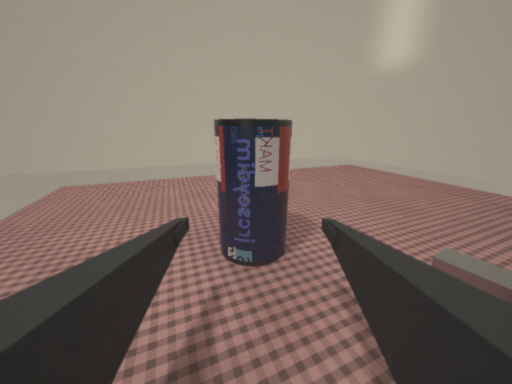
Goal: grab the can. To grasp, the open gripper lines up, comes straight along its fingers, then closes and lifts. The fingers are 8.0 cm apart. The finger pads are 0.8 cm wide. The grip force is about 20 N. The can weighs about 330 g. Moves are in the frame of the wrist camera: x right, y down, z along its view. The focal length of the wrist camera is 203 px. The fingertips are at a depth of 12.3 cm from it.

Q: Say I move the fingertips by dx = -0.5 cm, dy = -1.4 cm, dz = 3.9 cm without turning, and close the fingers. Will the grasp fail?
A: Yes
